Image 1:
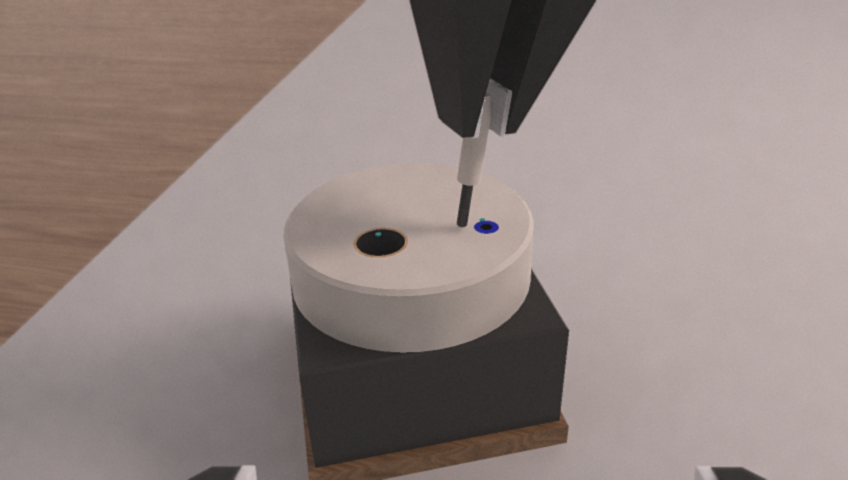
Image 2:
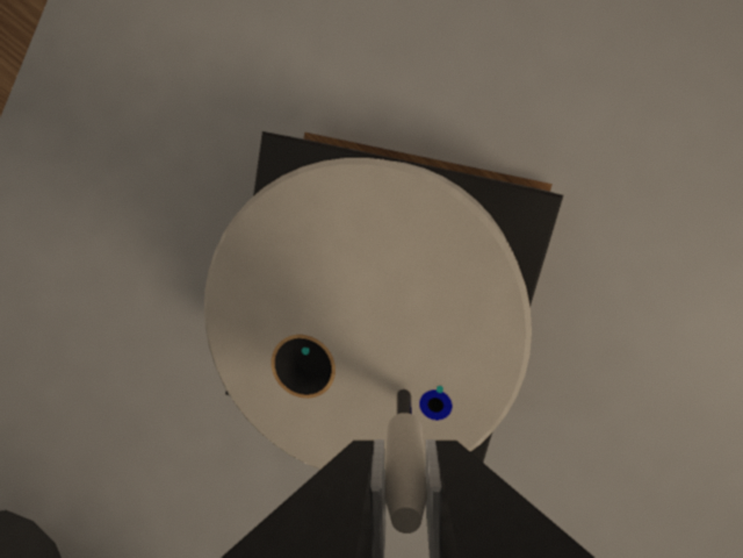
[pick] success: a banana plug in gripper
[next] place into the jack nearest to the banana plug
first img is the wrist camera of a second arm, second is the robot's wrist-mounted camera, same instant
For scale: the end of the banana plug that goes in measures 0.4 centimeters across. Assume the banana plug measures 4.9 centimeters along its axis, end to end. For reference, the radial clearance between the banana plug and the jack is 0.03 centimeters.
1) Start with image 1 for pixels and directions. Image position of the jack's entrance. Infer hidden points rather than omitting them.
x=486, y=227
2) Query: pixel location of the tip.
x=461, y=225
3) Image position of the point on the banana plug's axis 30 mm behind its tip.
x=473, y=148
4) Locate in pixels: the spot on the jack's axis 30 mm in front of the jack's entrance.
x=487, y=152
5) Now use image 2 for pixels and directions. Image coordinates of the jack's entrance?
x=435, y=405
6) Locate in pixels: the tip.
x=403, y=394
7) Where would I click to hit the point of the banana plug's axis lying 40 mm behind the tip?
x=405, y=487
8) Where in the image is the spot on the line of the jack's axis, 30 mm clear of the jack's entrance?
x=424, y=468
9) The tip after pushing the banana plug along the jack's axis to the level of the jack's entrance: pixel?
x=404, y=392
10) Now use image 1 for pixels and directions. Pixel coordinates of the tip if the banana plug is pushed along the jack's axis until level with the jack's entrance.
x=461, y=229
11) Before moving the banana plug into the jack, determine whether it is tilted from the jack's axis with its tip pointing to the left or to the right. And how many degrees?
left, 8 degrees
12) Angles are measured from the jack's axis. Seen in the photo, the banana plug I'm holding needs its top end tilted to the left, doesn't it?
Yes
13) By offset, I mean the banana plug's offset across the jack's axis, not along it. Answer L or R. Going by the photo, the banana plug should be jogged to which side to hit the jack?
R
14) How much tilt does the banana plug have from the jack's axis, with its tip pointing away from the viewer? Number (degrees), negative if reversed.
-4
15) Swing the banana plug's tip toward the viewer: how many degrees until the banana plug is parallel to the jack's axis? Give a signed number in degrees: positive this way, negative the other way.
-4
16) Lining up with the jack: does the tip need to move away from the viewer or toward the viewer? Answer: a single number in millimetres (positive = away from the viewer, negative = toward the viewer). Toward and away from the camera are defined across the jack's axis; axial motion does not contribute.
1
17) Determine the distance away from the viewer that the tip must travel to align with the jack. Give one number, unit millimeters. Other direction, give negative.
1
